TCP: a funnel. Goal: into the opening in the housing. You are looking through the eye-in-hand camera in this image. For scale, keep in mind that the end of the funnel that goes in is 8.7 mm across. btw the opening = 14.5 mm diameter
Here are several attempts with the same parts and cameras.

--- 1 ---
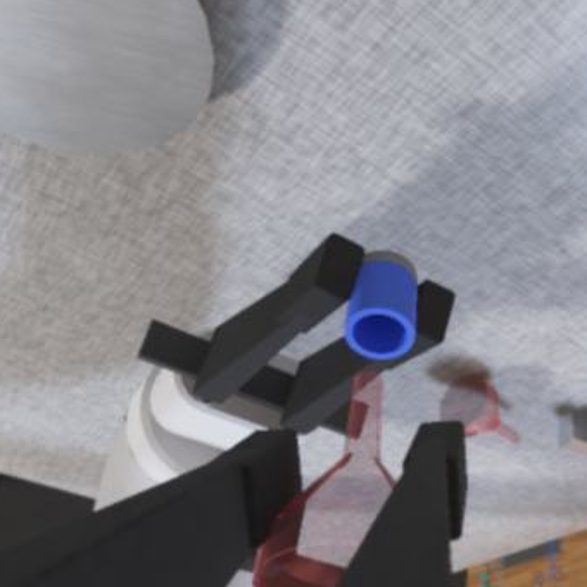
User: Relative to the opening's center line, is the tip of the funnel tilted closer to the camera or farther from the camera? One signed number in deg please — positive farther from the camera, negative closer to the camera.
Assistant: 0
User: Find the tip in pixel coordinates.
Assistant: [369, 380]

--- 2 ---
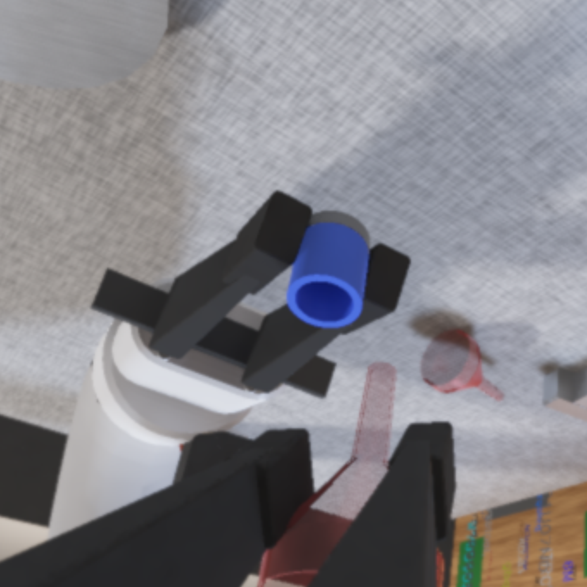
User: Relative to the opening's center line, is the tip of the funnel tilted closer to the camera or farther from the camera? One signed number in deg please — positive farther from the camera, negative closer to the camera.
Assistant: -6
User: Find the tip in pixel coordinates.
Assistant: [382, 369]

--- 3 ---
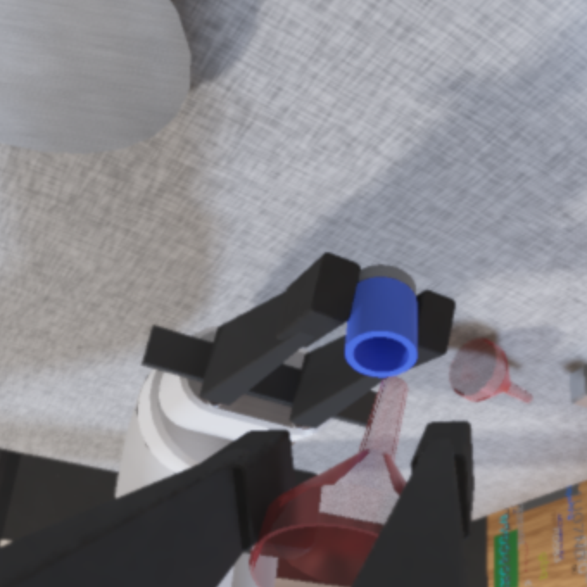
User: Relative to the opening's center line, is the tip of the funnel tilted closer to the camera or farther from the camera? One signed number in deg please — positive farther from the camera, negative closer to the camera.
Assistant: 9
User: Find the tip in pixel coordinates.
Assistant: [394, 386]

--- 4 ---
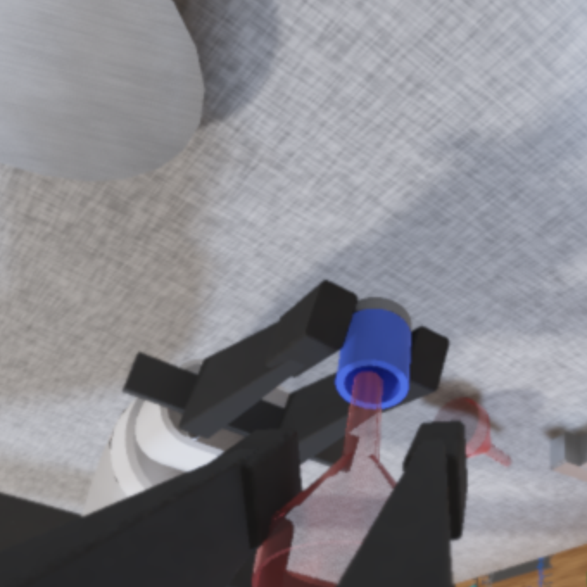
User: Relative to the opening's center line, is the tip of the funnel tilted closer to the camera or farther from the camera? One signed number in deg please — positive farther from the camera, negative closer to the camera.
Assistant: 0
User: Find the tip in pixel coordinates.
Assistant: [368, 381]

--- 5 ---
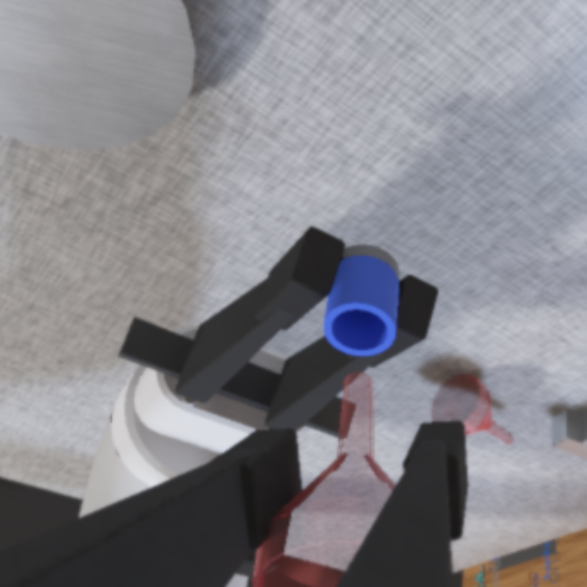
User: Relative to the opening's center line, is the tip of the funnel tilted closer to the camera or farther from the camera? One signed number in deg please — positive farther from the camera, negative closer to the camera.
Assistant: 1
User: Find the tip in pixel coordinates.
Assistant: [359, 381]

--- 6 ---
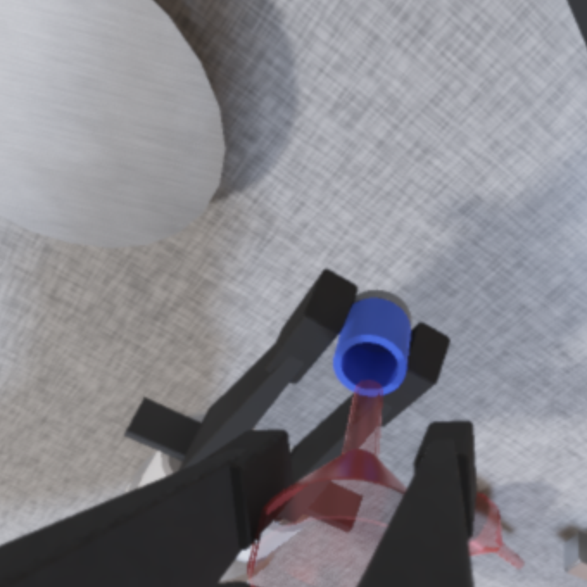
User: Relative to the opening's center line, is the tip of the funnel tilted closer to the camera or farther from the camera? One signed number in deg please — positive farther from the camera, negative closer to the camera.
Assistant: -5
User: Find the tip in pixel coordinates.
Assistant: [369, 390]

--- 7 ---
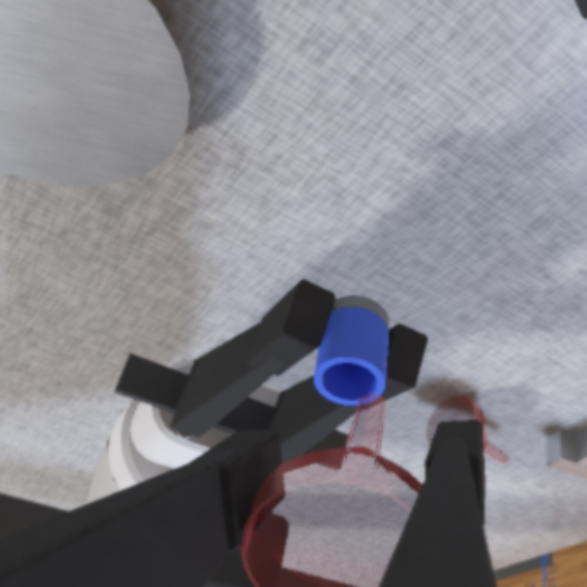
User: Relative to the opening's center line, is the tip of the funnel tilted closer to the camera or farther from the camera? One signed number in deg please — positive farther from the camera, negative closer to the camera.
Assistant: 17
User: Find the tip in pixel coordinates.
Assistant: [372, 404]

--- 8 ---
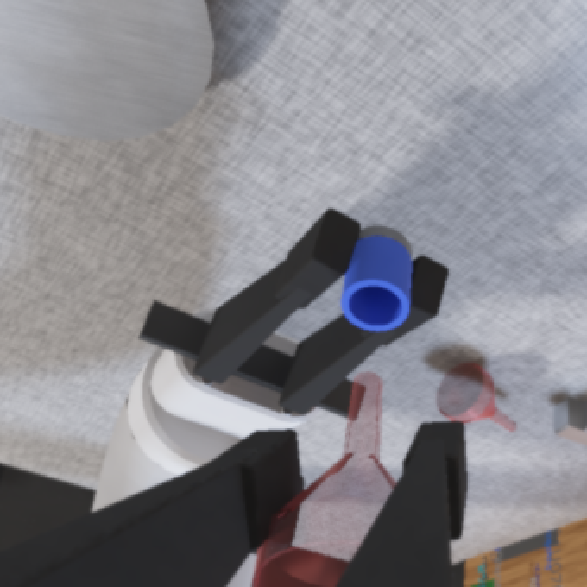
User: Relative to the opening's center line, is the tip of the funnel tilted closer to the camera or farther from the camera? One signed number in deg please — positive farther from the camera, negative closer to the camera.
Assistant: 0
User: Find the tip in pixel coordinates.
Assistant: [368, 381]
